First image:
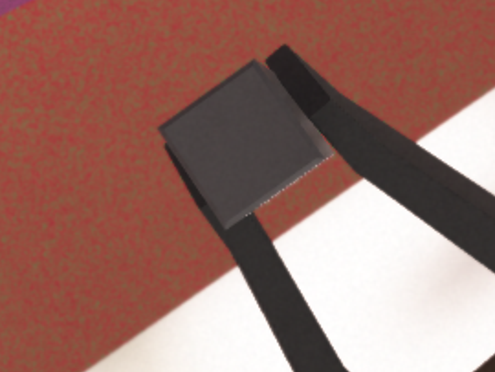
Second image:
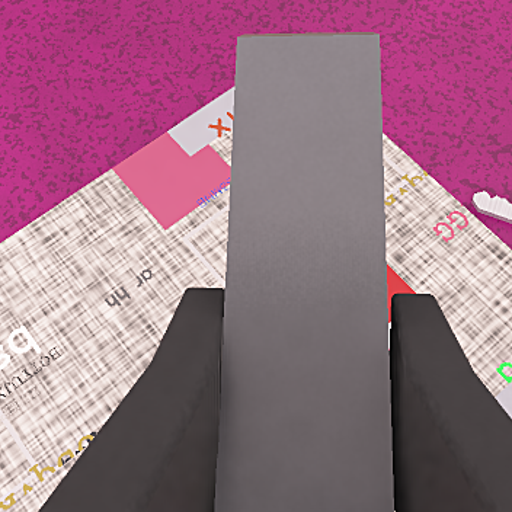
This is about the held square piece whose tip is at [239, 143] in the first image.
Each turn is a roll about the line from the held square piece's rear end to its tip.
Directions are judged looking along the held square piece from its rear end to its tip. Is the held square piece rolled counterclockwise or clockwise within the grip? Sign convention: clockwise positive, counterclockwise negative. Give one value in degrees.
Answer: -4
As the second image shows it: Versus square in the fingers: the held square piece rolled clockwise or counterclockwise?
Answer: counterclockwise
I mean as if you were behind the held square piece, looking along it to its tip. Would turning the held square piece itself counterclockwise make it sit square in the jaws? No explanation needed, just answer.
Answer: no
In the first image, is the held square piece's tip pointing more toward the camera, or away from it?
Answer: toward
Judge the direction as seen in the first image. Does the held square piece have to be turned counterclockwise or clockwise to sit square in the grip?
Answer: counterclockwise
